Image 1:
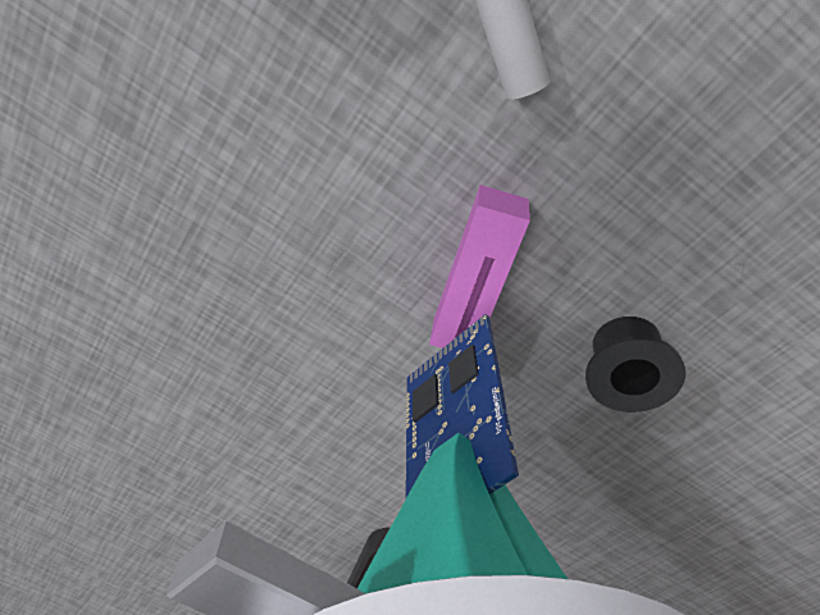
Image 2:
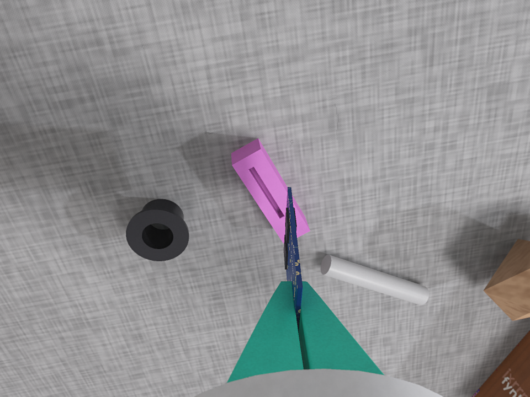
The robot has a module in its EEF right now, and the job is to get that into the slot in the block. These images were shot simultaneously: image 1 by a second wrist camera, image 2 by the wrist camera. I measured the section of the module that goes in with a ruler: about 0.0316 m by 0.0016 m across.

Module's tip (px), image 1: [446, 347]
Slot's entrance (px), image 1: [474, 300]
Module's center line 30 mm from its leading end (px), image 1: [452, 422]
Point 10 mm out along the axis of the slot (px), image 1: [472, 317]
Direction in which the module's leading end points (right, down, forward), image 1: [0.00, -0.56, 0.83]
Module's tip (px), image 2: [287, 216]
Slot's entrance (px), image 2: [267, 193]
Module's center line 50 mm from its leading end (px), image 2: [295, 306]
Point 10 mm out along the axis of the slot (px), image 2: [269, 203]
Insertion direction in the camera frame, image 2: [-0.09, -0.47, 0.88]
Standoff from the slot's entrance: 28.4 mm
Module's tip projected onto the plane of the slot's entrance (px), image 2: [279, 187]
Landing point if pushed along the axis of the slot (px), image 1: [454, 293]

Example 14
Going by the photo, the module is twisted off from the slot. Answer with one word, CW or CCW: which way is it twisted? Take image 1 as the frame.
CW

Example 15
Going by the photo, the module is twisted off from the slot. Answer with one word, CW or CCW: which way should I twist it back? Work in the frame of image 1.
CCW

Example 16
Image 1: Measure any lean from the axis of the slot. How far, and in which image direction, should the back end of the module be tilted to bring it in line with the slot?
7.6° to the left

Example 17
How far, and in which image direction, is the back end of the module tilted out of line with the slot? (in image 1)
7.6° to the right

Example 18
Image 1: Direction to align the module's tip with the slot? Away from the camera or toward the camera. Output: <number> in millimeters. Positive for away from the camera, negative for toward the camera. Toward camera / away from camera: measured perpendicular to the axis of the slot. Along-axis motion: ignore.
1.6

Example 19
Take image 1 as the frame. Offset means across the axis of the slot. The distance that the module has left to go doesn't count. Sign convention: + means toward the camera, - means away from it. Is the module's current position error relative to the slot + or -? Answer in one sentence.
The error is +.

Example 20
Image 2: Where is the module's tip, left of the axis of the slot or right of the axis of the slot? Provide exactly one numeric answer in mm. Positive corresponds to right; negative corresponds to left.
6.6
